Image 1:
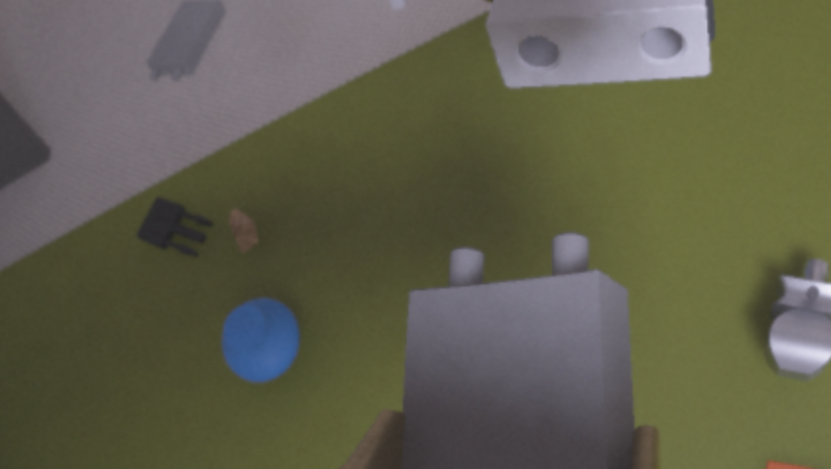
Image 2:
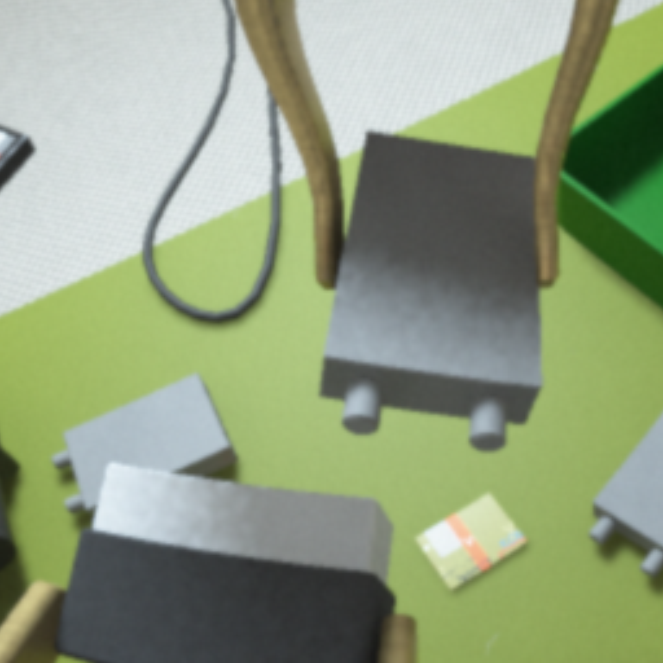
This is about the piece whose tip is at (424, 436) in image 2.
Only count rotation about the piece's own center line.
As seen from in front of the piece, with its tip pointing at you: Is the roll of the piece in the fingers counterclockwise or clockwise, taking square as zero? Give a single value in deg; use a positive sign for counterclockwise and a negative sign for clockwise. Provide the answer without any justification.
-17
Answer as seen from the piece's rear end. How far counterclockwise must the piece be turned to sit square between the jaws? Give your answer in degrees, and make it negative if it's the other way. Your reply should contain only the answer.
-17
